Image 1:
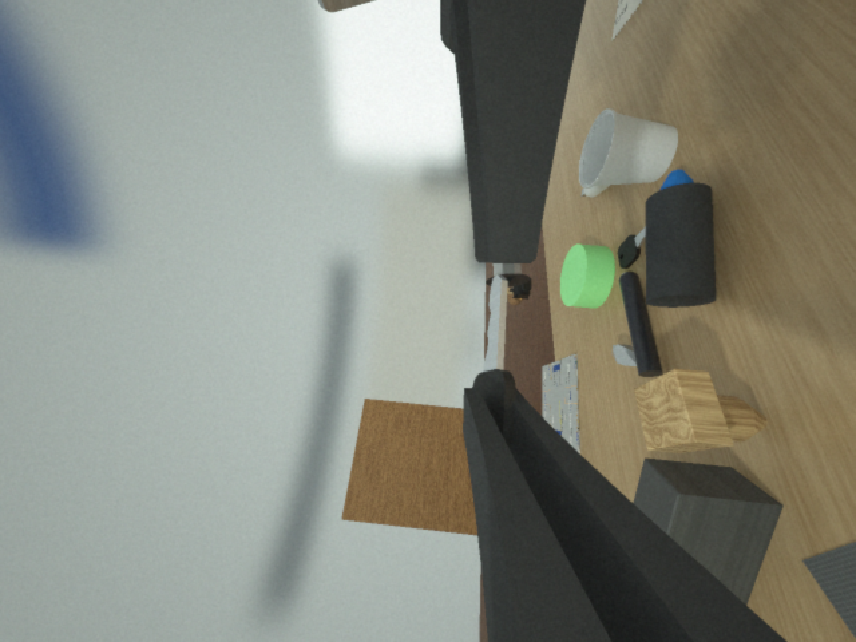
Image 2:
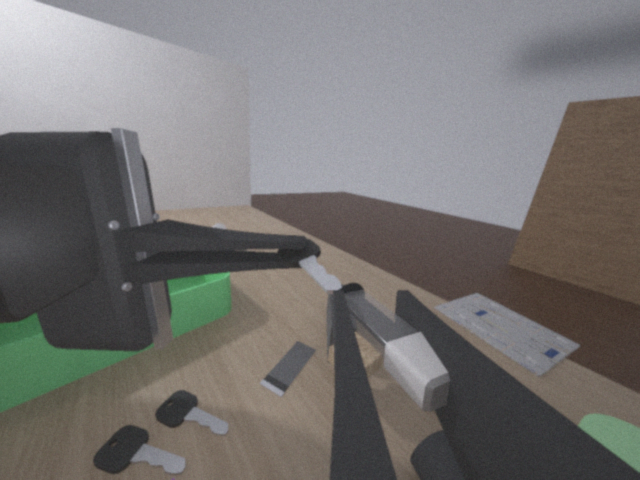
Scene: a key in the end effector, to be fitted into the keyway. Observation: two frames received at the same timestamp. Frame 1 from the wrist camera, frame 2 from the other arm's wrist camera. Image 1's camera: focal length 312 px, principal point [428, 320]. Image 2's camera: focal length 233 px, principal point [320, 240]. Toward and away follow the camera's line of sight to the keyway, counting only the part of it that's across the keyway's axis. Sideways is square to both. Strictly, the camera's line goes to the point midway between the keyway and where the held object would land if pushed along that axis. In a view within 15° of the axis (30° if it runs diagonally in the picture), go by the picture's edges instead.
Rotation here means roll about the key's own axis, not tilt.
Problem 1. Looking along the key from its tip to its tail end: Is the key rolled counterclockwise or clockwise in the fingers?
counterclockwise

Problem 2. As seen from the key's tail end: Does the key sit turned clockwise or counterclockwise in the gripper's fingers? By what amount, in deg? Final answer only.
15 degrees clockwise

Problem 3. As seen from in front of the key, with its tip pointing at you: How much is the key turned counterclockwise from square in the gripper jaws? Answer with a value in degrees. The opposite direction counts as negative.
15
